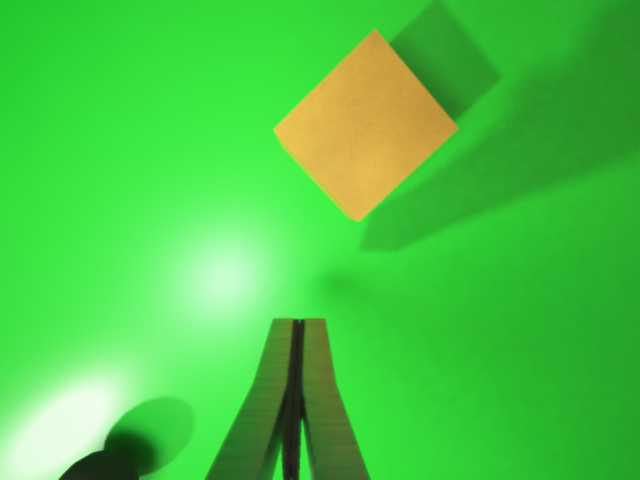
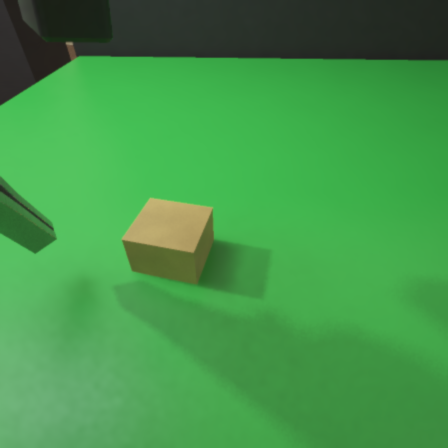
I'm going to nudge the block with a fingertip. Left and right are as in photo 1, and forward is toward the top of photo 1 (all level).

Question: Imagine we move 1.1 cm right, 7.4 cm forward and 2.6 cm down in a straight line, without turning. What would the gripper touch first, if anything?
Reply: The block
